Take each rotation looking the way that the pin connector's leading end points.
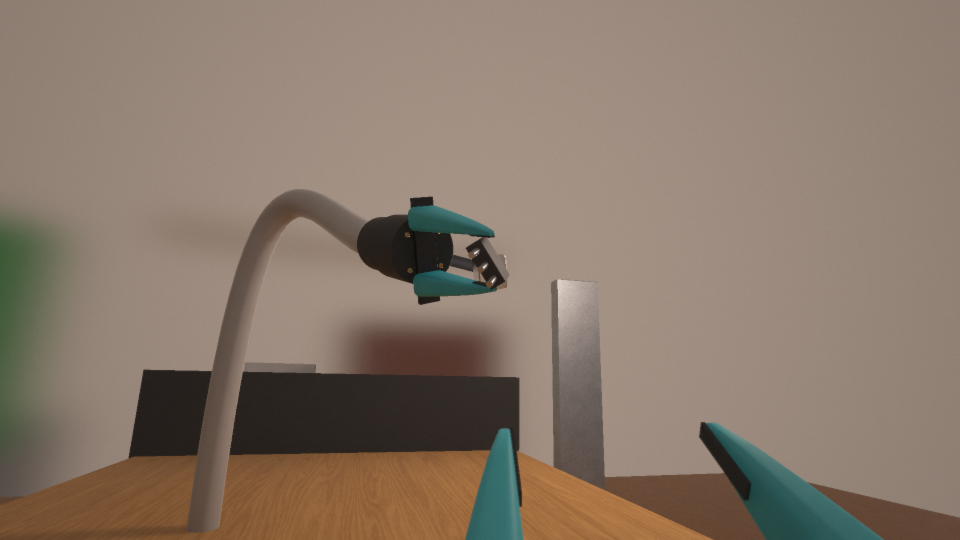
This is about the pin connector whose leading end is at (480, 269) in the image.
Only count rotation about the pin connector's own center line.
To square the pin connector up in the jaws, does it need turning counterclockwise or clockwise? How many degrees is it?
29° counterclockwise
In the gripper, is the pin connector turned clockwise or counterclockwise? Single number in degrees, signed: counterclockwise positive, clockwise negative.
-29
